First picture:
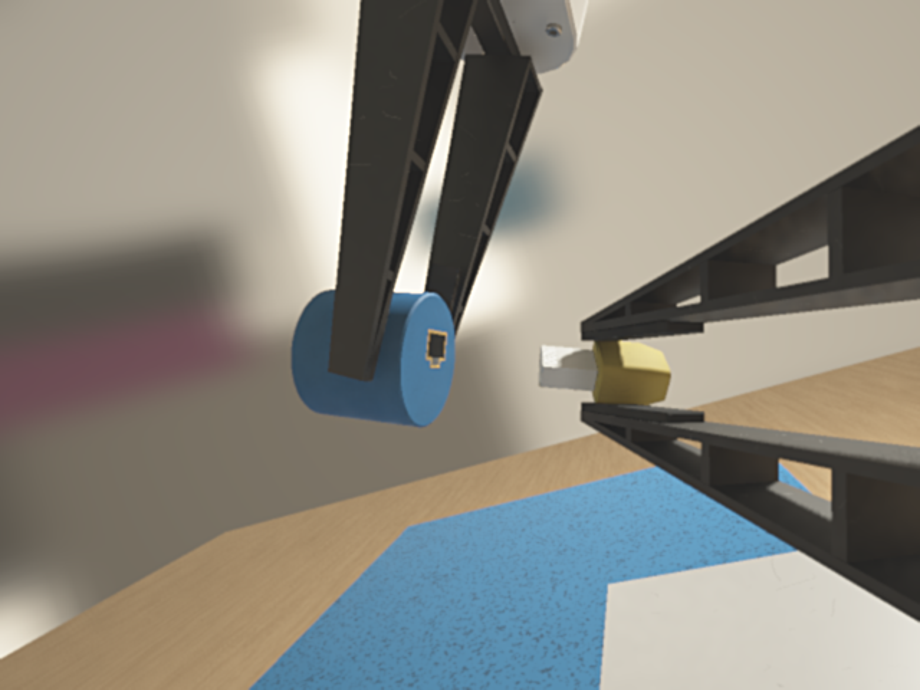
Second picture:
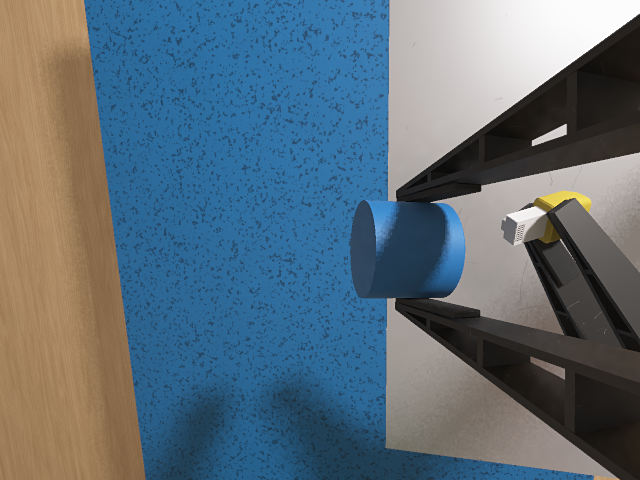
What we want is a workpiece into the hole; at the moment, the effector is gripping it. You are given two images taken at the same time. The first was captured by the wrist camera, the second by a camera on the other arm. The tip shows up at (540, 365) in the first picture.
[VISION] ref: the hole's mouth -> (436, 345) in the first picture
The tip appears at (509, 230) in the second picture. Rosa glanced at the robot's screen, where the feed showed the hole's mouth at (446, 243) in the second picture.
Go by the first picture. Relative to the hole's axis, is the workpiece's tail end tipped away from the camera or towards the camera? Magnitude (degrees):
17 degrees away
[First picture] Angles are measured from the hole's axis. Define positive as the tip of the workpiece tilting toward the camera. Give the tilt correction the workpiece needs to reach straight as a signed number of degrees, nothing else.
-17
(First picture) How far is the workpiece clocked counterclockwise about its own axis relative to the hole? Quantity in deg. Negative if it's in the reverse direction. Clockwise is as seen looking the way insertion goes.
30
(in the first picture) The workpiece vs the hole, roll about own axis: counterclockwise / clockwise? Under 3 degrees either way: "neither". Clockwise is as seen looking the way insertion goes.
counterclockwise
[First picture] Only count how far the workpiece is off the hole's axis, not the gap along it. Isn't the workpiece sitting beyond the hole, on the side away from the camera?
Yes
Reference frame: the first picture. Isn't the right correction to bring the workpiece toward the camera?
Yes
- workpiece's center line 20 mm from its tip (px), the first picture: (612, 371)
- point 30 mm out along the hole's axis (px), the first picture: (538, 353)
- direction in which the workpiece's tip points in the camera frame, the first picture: [-0.99, -0.08, 0.06]
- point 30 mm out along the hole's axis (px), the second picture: (514, 244)
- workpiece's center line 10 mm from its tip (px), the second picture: (530, 224)
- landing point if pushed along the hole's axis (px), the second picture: (443, 228)
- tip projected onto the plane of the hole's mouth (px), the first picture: (443, 357)
